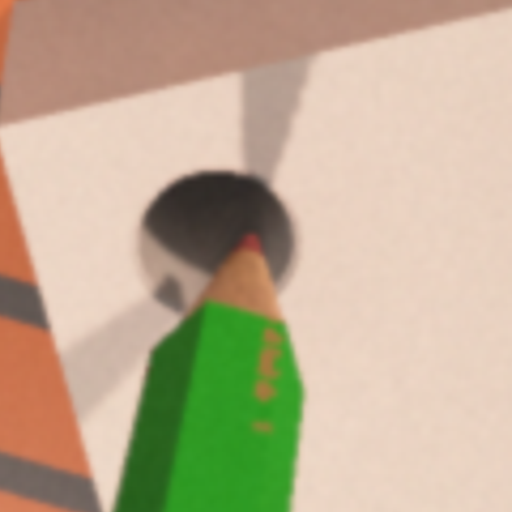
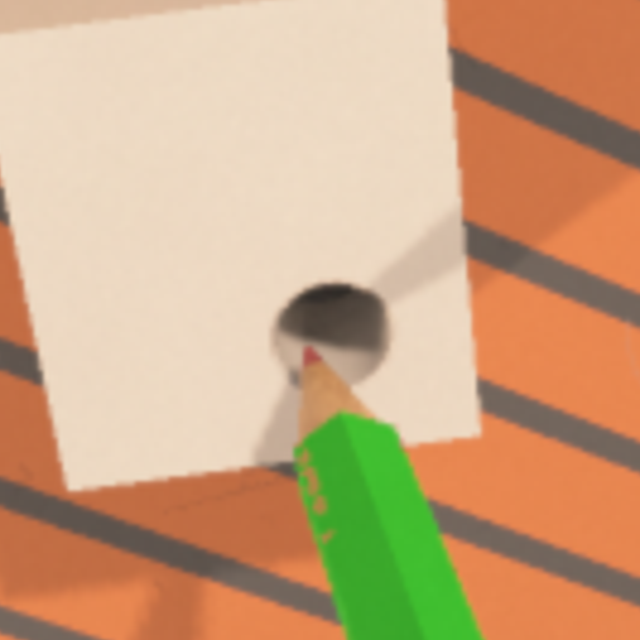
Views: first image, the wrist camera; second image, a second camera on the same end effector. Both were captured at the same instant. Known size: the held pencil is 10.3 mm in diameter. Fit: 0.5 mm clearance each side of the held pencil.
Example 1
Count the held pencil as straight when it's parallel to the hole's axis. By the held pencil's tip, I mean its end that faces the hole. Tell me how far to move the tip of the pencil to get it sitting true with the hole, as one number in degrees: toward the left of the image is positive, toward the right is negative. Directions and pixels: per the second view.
-5°
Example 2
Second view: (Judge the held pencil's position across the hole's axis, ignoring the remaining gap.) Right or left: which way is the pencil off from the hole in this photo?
It's off to the left.
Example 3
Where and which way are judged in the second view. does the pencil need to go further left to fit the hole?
no
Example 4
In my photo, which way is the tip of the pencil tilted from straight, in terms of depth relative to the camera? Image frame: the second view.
Toward the camera
